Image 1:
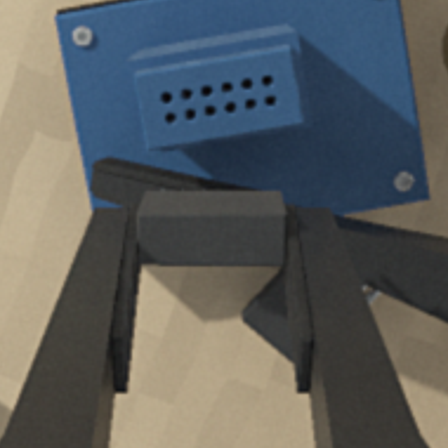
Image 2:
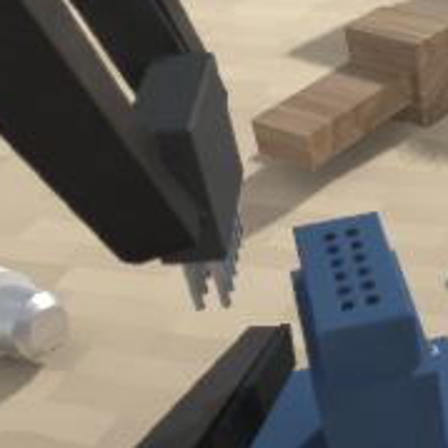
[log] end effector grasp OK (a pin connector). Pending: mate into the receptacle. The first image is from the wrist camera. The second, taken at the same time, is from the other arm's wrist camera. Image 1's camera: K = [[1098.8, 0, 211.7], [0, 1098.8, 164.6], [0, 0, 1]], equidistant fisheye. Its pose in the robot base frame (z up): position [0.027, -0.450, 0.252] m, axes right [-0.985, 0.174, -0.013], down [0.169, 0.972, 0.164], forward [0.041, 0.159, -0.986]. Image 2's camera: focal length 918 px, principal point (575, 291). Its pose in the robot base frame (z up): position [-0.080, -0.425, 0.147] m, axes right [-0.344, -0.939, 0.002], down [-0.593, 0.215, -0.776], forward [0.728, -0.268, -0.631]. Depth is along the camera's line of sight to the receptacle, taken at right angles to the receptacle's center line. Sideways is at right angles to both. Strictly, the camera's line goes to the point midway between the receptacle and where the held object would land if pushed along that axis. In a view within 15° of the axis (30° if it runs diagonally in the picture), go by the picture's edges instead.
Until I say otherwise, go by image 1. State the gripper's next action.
Twist the pin connector 10° anticlockwise, as seen from its rear end. Shift the pin connector 0.8 mm to the right and 18.0 mm toward the top of the picture. Then guide it straight in.
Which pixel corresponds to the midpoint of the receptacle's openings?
(218, 99)
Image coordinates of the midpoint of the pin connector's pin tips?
(213, 204)
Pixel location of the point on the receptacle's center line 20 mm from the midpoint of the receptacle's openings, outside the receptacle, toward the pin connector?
(217, 113)
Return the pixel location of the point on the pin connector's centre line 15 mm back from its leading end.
(212, 221)
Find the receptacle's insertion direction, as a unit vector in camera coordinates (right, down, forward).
[0.01, -0.16, 0.99]
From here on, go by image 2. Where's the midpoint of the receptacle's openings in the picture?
(349, 266)
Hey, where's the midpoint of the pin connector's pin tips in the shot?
(221, 268)
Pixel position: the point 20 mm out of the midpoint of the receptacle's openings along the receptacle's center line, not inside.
(326, 149)
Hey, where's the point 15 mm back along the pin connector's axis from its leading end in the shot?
(195, 180)
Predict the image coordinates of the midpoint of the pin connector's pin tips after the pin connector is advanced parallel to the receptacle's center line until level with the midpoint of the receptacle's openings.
(223, 276)
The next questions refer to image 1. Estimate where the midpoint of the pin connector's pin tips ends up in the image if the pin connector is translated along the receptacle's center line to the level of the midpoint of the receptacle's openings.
(214, 202)
